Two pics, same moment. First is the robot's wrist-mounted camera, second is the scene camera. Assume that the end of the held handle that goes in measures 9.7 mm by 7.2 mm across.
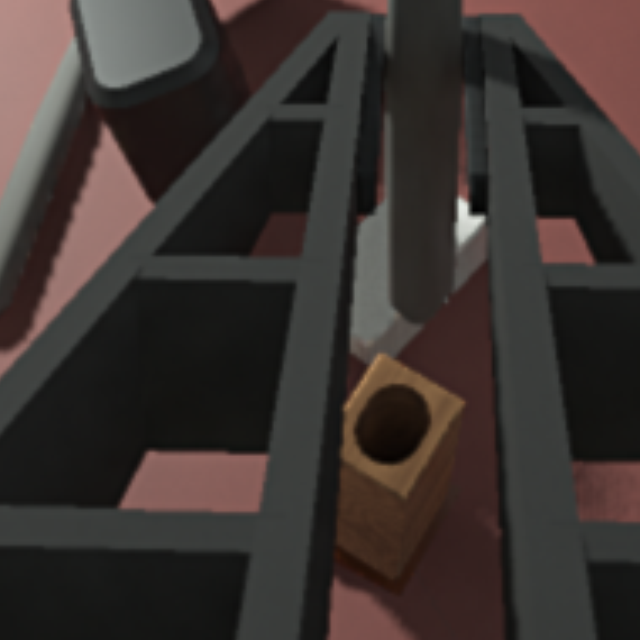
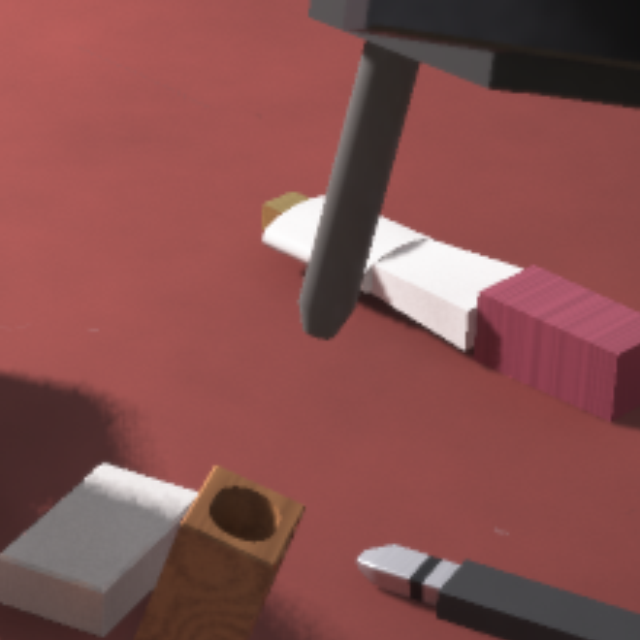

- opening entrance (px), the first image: (392, 424)
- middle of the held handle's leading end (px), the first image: (420, 306)
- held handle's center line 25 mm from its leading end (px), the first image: (422, 176)
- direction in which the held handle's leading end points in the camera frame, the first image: [0.01, 0.74, 0.67]
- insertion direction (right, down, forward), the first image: [-0.02, 0.58, 0.82]
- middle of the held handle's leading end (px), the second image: (320, 331)
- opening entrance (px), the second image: (244, 513)
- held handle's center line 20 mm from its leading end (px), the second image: (356, 191)
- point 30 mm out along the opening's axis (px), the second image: (317, 339)
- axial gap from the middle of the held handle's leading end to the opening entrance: 27.8 mm
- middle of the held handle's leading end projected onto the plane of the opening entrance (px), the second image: (253, 490)
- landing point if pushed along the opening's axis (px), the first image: (411, 386)
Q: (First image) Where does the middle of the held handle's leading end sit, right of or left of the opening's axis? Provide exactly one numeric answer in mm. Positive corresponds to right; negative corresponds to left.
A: 2.1
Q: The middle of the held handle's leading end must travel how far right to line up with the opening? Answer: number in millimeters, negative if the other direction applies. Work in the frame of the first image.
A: -2.1
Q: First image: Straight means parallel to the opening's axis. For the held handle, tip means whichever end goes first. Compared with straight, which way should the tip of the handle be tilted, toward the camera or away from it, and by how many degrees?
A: Away from the camera, 12°
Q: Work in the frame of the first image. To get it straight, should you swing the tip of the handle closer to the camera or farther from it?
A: farther
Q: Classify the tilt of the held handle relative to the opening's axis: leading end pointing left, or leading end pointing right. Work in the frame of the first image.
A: right
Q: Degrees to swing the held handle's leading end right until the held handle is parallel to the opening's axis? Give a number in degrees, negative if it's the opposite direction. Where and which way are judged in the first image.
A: -3
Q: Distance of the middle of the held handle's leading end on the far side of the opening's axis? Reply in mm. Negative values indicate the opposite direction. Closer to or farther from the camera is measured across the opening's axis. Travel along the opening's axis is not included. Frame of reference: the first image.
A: 5.6
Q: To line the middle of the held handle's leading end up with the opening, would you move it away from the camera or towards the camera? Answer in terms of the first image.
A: towards
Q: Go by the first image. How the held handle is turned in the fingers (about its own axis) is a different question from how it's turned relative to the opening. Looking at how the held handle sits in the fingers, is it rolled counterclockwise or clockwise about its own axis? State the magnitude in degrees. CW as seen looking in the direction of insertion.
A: 31° clockwise
